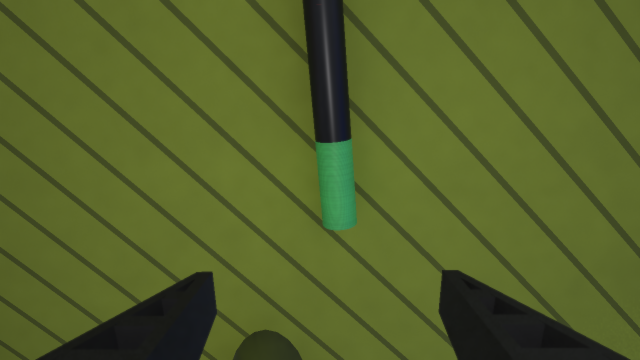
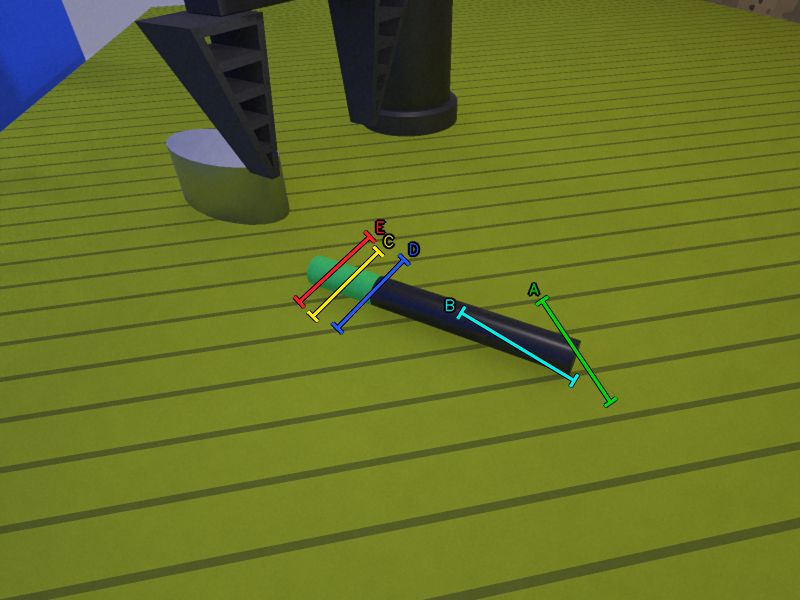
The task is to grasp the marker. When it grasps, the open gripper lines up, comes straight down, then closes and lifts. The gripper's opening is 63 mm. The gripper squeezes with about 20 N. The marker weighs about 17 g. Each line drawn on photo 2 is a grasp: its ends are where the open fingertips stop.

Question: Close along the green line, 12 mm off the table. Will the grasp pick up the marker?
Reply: No.
